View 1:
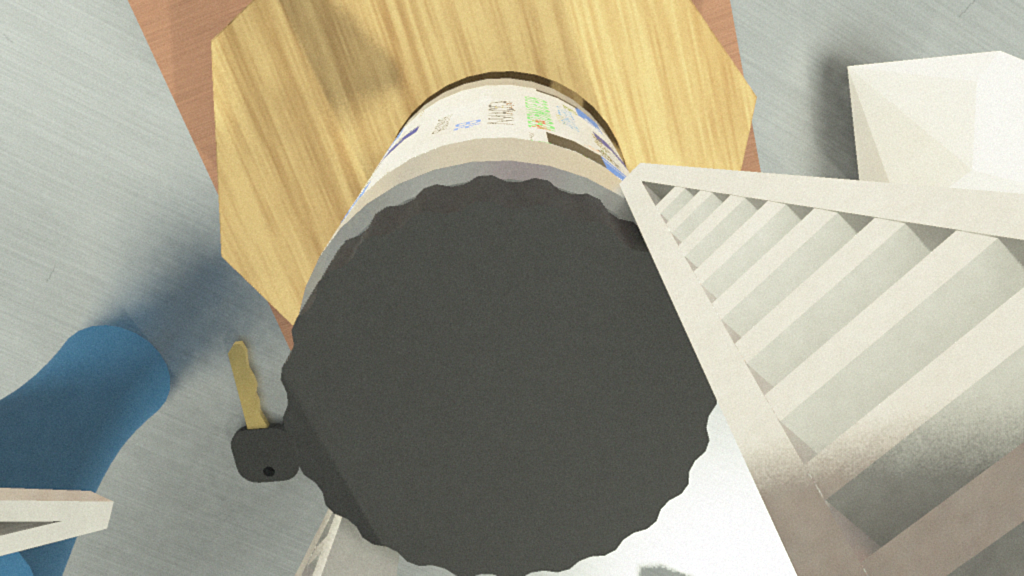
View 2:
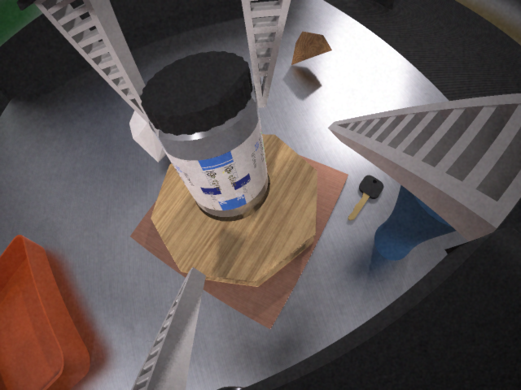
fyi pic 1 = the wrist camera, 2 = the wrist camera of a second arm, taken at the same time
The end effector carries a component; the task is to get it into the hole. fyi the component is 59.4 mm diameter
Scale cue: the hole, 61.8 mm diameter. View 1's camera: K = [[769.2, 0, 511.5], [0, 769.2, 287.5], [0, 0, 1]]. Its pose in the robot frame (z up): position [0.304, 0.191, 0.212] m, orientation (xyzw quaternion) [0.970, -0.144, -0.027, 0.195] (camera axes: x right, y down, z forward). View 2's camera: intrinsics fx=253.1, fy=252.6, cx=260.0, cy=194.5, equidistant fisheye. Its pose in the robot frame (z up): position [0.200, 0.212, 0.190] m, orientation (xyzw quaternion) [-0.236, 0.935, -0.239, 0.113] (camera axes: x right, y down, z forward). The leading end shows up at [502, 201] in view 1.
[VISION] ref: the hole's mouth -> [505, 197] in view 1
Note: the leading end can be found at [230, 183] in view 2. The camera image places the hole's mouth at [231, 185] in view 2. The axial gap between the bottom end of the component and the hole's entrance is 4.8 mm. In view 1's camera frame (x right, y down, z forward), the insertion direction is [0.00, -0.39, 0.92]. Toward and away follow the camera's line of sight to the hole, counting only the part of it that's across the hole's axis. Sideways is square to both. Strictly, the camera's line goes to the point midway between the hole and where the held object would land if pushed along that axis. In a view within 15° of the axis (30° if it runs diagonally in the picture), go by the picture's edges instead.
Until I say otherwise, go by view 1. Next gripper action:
It's lined up and straight, so slide it straight in.
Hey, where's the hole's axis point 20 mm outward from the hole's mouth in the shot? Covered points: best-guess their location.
[505, 221]
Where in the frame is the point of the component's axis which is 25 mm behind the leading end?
[502, 234]
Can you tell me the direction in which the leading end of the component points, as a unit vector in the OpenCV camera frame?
[-0.01, -0.39, 0.92]
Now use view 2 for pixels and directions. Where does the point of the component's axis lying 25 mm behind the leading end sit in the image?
[222, 163]
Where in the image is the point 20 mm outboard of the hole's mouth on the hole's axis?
[225, 171]
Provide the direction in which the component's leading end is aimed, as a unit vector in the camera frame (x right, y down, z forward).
[0.10, 0.50, 0.86]
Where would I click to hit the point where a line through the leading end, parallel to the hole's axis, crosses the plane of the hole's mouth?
[231, 186]
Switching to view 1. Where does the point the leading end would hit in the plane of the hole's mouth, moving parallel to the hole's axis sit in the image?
[503, 196]
